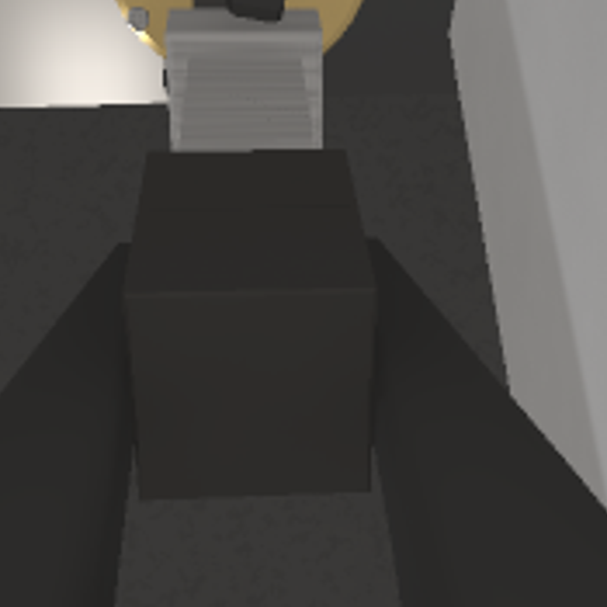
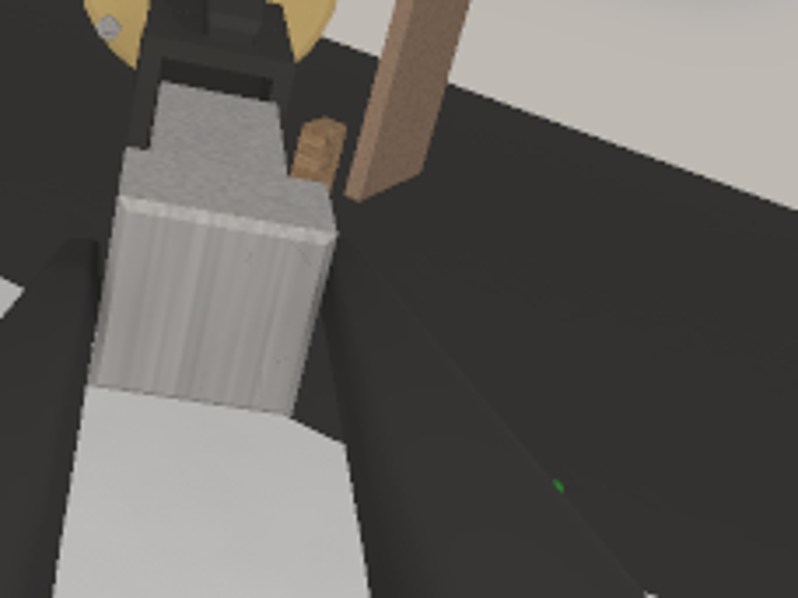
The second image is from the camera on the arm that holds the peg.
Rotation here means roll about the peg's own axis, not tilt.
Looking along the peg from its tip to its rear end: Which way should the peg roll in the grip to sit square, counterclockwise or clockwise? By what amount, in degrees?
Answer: 11° clockwise
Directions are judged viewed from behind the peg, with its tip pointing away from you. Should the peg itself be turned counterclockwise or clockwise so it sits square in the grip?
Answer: counterclockwise
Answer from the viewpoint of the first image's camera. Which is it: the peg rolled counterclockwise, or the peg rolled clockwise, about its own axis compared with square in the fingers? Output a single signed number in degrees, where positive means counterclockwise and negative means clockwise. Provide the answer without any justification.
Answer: 11
